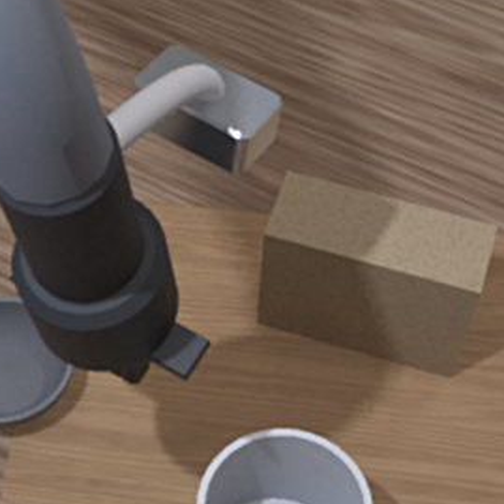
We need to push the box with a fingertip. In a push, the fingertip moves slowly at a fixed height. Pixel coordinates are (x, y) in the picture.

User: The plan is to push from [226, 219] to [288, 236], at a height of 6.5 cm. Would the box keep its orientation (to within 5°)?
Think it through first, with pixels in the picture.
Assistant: In the picture, it goes mostly right.
The center of mass is at [371, 277]. Projected to the push's height, it's at [374, 259].
The push's line passes through the center of mass.
Pushing right, through the center of mass, slides it with almost no turn.
Answer: Yes
